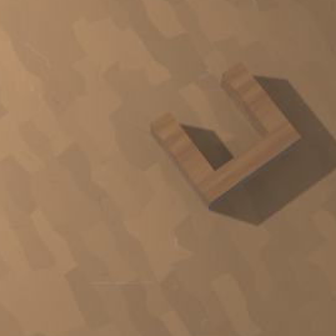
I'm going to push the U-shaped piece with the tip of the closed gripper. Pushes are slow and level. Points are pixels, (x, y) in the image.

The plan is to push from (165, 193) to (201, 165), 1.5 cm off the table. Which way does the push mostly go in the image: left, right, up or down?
right

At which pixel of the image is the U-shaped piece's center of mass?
(230, 143)

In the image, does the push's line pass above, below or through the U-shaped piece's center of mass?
Through it

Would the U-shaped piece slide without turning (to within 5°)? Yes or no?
Yes
